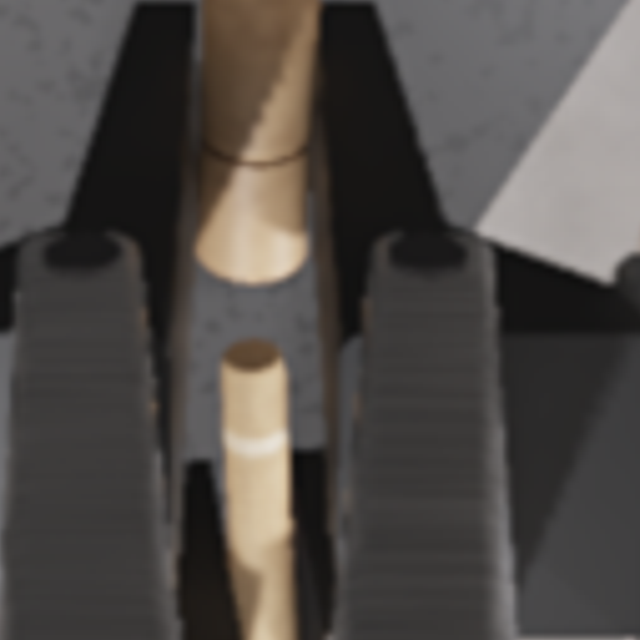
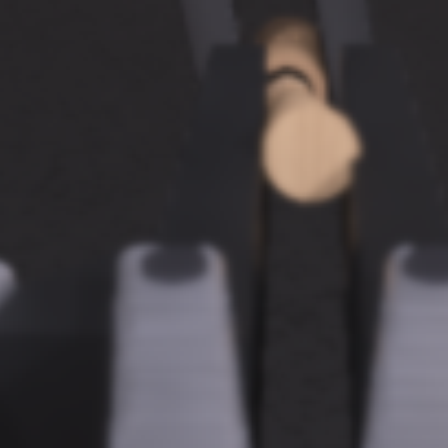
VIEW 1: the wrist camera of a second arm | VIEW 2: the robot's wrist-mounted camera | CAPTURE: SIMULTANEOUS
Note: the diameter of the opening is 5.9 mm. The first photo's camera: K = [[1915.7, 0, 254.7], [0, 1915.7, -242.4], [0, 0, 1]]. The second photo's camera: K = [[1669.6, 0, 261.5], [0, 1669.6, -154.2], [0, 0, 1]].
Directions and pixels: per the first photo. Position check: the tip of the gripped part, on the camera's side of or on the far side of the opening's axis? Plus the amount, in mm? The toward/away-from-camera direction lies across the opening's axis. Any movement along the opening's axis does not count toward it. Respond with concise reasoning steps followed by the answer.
Tip at (252, 355), opening at (250, 245)
Gap along the axis ≈ 10.3 mm
Pushed straight in, it lands at (256, 255)
Its miss has a component of 10.2 px towards the camera
Scale that way ≈ 7.69 px/mm
Offset = 10.2 / 7.69 = 1.3 mm
So: camera's side, 1.3 mm
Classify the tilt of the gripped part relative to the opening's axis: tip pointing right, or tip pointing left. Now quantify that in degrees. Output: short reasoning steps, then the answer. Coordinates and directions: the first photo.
Tip at (252, 355)
20 mm back along its center line: (260, 553)
If it were straight, that would be at (244, 534)
The difference has a component of 16.7 px right
At about 11.37 px/mm, that's 16.7 / 11.37 = 1.5 mm
Its tail end leans asin(1.5 / 20) = 4° that way, so its tip points left
So: left, 4 deg
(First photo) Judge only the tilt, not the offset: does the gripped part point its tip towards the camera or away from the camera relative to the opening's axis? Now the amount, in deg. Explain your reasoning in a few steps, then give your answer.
Tip at (252, 355)
20 mm back along its center line: (260, 553)
If it were straight, that would be at (244, 534)
The difference has a component of 20.1 px towards the camera
At about 8.81 px/mm, that's 20.1 / 8.81 = 2.3 mm
Its tail end leans asin(2.3 / 20) = 7° that way, so its tip points away from the camera
So: away, 7 deg
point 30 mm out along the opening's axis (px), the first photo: (239, 519)
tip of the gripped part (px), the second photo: (287, 101)
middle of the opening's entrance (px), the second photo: (286, 93)
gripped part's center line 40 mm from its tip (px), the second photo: (305, 141)
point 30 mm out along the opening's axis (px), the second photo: (283, 158)
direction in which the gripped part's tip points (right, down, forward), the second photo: [-0.02, 0.07, 1.00]
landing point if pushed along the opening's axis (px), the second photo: (288, 81)
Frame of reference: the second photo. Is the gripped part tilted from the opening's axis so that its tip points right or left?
left
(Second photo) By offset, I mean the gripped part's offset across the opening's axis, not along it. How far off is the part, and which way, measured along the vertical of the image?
1.4 mm toward the top
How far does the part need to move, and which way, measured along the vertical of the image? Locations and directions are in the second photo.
1.4 mm toward the bottom
